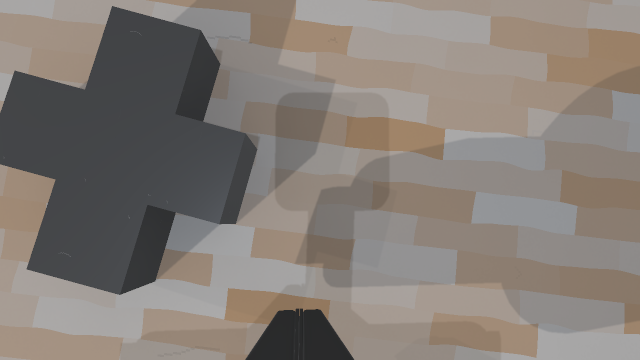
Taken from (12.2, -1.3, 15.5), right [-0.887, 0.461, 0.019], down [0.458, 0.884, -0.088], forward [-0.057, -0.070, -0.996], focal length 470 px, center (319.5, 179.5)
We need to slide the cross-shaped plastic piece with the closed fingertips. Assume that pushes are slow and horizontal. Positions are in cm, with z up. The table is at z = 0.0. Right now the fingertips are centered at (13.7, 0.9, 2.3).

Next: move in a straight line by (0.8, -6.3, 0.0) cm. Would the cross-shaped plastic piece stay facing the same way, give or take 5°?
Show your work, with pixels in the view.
The push goes from (299, 321) to (171, 133).
In the view, it goes mostly up.
The center of mass is at (135, 154). Projected to the push's height, it's at (123, 149).
The push's line passes right of the center of mass.
Pushing up, right of the center of mass, turns it counterclockwise.
Answer: No.
